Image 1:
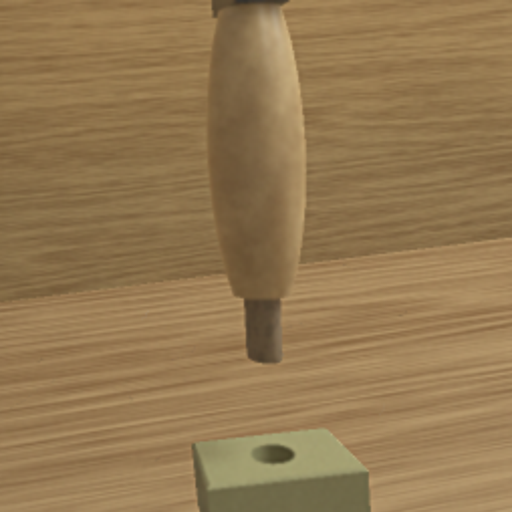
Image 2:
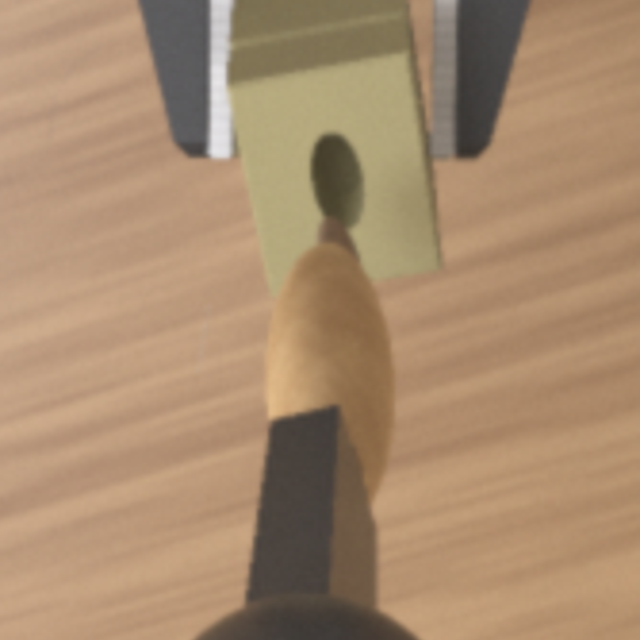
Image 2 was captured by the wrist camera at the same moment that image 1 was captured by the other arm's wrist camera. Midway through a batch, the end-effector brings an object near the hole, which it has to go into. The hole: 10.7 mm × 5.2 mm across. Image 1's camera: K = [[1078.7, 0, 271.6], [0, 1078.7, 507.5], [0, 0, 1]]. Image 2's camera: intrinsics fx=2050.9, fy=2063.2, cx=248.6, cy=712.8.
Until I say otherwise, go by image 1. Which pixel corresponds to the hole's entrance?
(272,453)
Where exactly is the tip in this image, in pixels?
(264,357)
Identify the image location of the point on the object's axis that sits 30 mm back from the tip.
(252,87)
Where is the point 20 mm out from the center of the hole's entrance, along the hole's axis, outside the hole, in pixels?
(258,284)
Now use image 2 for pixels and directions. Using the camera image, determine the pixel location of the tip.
(339,258)
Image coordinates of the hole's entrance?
(337,182)
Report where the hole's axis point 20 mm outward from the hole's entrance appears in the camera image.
(339,284)
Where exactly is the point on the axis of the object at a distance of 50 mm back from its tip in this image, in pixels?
(319,564)
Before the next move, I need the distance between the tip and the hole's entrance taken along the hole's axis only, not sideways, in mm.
11.2 mm
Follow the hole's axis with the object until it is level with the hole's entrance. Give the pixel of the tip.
(338,202)
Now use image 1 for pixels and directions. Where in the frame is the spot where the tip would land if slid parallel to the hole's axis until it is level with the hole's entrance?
(272,449)
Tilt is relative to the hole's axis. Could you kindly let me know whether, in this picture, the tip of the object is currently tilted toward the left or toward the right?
The tip is tilted toward the left.
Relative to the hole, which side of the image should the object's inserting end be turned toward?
Right
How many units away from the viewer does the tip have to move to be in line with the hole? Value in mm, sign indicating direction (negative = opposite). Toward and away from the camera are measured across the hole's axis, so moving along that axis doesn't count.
-2.2
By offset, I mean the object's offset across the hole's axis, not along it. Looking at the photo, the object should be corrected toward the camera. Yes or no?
Yes
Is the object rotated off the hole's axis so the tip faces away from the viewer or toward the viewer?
away
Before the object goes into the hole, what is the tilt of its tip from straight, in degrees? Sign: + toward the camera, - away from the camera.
-2°
